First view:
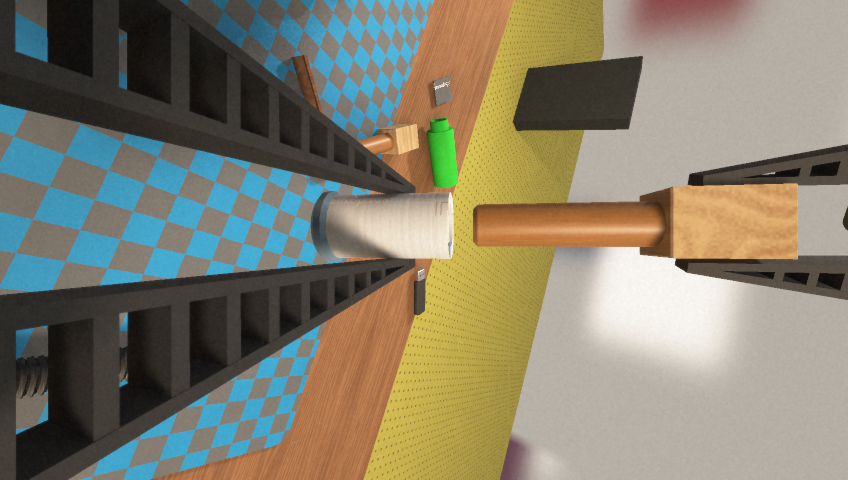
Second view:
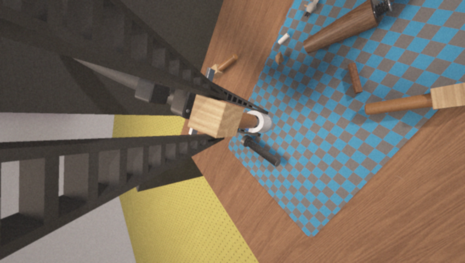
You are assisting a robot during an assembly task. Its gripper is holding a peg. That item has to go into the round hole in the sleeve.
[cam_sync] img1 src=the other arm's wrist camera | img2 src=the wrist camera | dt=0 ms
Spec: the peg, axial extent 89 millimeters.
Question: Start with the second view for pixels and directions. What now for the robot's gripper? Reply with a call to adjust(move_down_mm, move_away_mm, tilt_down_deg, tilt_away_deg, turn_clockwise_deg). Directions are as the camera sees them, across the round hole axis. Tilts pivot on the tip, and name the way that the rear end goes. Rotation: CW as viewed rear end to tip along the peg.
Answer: adjust(0.0, 0.0, 0, 0, 0)
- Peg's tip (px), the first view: (473, 225)
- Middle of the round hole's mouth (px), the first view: (450, 225)
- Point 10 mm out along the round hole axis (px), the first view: (479, 225)
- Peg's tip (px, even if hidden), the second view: (250, 121)
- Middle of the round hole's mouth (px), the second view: (252, 121)
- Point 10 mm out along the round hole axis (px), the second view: (250, 121)
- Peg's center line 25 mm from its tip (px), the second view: (242, 120)
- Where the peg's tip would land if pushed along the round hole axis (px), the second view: (252, 121)
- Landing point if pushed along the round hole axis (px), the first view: (450, 225)
